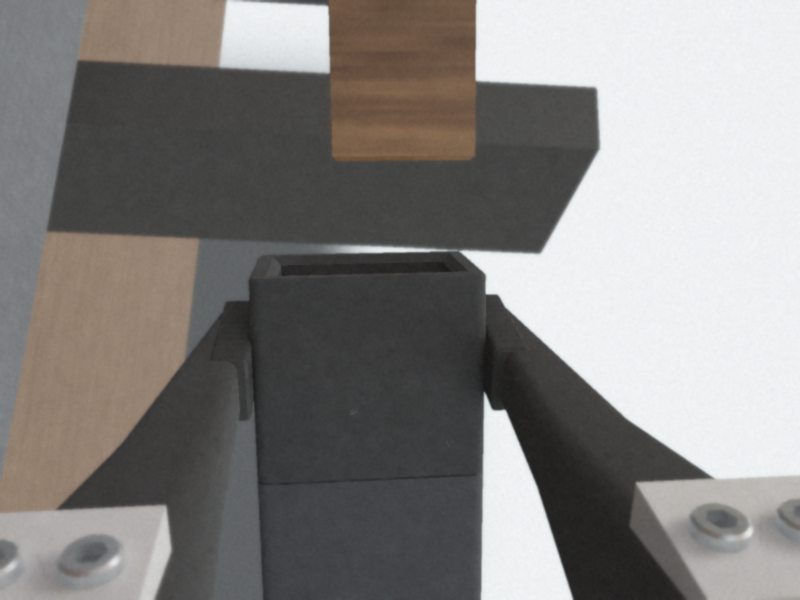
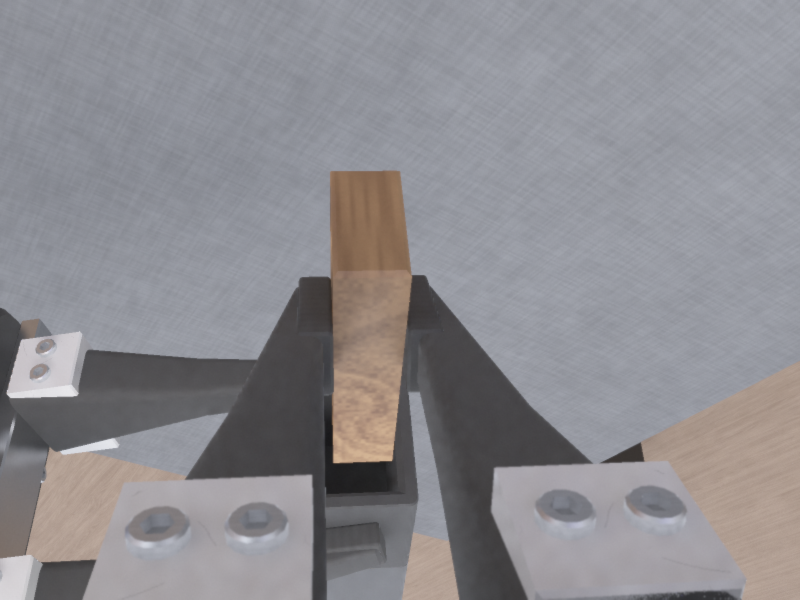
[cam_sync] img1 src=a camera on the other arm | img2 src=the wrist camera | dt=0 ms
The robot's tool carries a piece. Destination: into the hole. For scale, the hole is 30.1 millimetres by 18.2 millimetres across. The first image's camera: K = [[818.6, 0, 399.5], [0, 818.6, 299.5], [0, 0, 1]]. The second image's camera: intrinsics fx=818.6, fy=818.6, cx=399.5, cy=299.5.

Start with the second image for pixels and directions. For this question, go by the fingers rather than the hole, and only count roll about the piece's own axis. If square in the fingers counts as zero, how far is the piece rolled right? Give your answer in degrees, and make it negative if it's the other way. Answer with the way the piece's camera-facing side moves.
0
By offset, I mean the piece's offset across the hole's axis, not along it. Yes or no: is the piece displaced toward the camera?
Yes
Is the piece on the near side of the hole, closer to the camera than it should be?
Yes
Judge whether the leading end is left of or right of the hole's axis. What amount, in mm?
right, 1 mm
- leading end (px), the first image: (401, 159)
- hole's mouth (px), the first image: (365, 263)
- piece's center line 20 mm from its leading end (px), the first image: (400, 38)
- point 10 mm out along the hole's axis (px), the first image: (364, 206)
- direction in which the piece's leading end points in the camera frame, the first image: [0.01, 0.98, 0.20]
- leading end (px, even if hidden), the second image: (360, 413)
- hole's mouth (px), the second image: (355, 430)
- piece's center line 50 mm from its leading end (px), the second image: (367, 250)
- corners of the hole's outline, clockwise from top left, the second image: (315, 378), (389, 375), (398, 488), (316, 491)
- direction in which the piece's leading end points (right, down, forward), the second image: [-0.06, 0.64, 0.77]
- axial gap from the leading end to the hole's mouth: 18 mm
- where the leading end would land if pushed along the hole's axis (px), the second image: (358, 455)
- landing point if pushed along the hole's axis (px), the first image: (401, 262)
